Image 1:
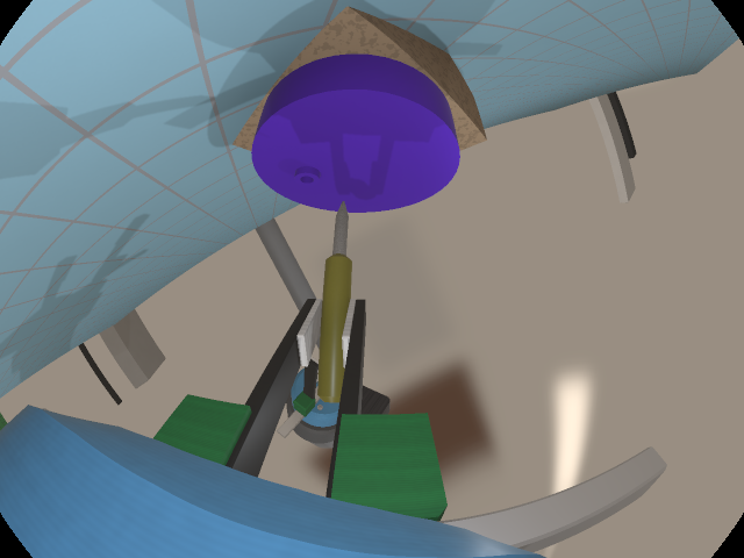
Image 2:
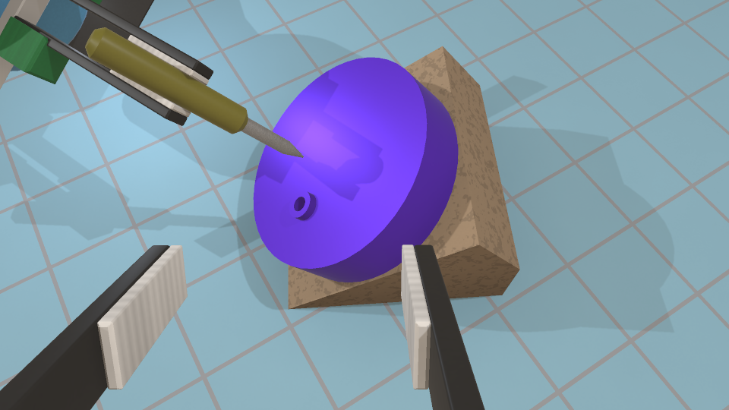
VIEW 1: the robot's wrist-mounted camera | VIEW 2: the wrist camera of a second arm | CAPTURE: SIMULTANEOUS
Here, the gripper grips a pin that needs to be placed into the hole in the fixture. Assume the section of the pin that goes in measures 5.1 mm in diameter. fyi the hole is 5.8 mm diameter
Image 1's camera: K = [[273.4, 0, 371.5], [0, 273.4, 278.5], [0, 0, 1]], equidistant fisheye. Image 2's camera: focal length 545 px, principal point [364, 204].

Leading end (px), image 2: [303, 156]
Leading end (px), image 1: [343, 201]

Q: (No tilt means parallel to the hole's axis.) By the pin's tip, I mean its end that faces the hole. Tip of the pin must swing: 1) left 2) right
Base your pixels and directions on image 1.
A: 1

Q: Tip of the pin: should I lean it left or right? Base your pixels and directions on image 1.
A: Left.
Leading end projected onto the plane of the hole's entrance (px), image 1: [344, 179]
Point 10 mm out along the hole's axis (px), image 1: [304, 200]
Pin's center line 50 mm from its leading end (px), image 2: [174, 85]
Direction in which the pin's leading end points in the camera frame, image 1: [0.01, -0.93, 0.37]
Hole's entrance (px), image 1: [306, 179]
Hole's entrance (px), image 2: [299, 203]
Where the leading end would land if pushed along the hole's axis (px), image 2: [322, 168]
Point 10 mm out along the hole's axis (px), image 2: [280, 194]

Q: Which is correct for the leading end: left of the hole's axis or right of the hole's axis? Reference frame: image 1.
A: Right

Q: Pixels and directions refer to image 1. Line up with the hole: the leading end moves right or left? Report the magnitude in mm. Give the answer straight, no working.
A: Left, 16 mm
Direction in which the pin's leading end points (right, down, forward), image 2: [0.72, 0.38, 0.58]

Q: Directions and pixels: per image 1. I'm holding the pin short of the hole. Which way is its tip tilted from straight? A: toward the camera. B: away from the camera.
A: B

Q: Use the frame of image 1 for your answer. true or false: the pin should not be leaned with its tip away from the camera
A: true

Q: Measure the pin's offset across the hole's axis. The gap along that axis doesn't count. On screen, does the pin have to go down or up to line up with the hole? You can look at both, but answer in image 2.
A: Down

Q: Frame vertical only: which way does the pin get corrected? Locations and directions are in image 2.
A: Toward the bottom
